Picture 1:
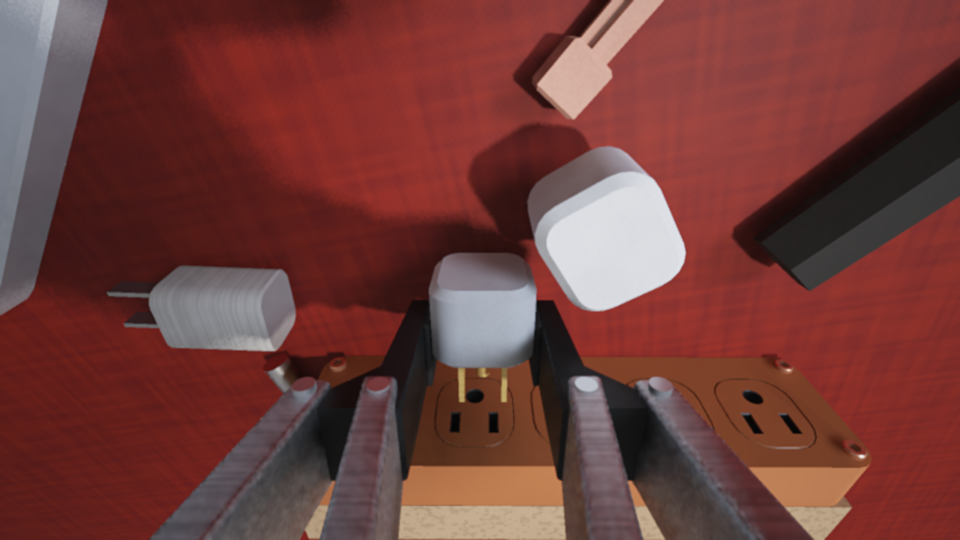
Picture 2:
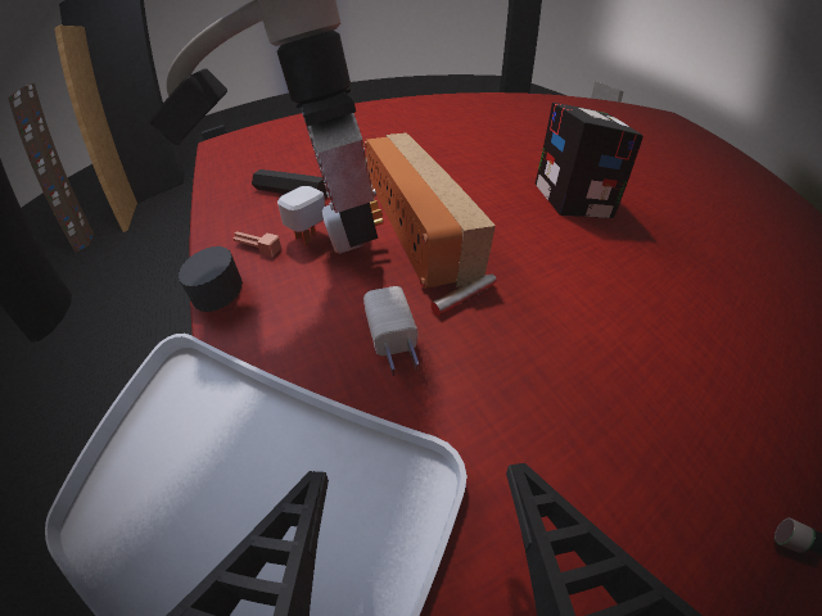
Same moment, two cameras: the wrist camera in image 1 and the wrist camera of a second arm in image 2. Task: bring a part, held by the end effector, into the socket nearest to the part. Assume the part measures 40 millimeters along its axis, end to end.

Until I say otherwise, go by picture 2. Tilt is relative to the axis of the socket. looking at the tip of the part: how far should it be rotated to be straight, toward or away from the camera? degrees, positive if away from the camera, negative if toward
+5°

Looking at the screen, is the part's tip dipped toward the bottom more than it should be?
No

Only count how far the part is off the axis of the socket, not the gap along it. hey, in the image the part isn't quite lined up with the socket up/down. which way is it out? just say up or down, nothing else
up

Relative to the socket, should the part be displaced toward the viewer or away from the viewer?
Toward the viewer

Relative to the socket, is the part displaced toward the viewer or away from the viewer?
Away from the viewer

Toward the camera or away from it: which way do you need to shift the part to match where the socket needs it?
Toward
